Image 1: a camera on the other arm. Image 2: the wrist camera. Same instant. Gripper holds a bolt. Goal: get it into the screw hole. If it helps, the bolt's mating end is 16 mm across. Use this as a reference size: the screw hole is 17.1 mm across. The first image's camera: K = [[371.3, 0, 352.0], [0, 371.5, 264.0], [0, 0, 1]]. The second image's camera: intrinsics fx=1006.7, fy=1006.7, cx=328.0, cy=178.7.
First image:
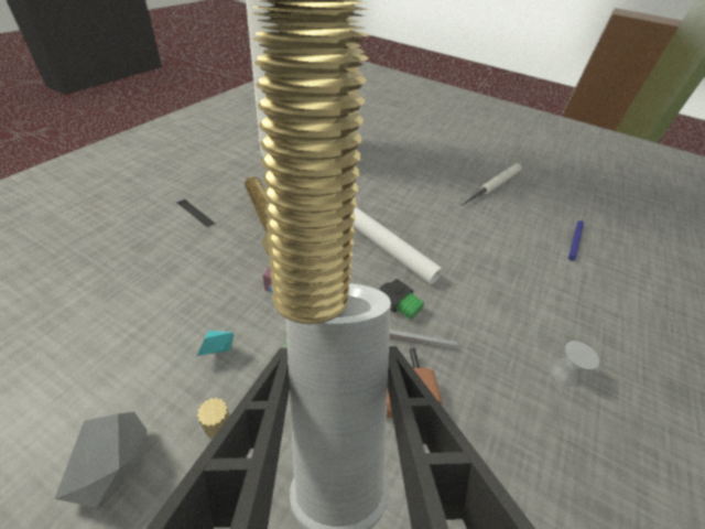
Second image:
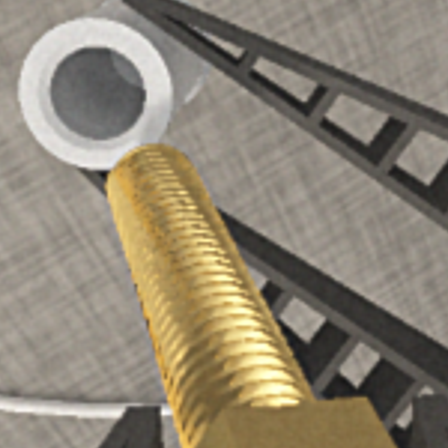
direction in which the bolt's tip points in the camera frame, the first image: [-0.06, 0.82, 0.58]
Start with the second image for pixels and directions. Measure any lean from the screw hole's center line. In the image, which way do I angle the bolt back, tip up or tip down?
Tip down
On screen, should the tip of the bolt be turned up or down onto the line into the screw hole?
down
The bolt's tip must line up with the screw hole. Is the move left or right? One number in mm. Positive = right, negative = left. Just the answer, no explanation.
-10.4
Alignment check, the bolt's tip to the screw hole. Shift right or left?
left
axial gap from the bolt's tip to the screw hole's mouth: 7.1 mm
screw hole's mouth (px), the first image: (338, 300)
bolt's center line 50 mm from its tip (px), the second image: (211, 331)
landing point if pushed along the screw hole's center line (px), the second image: (158, 173)
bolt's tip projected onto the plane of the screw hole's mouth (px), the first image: (312, 330)
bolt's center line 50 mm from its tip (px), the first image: (311, 10)
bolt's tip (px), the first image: (311, 299)
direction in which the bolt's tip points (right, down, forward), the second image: [-0.31, -0.38, 0.87]
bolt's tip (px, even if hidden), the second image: (152, 183)
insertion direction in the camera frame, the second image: [-0.02, -0.25, 0.97]
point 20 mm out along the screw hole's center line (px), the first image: (337, 223)
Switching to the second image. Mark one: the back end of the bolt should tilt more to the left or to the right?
left
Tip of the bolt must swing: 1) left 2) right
2
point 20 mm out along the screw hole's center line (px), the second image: (69, 116)
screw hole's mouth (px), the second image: (95, 95)
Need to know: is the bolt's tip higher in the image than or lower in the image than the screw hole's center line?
lower
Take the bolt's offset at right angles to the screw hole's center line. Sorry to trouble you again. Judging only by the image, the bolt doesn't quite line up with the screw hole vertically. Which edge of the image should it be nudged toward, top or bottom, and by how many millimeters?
Top, 14.3 mm
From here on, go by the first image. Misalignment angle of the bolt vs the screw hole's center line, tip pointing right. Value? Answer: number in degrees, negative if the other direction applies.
-2
